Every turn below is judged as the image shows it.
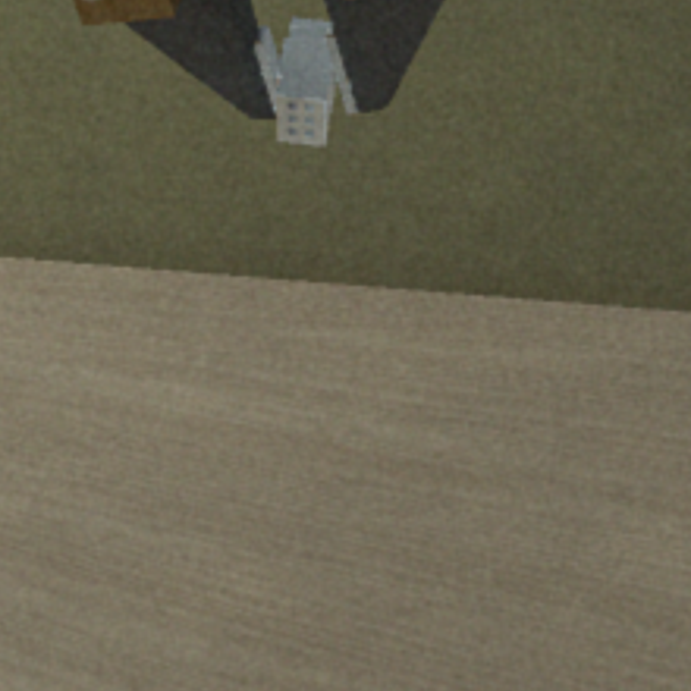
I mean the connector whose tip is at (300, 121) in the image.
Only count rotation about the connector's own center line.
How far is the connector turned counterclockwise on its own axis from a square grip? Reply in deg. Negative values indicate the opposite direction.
-16.0
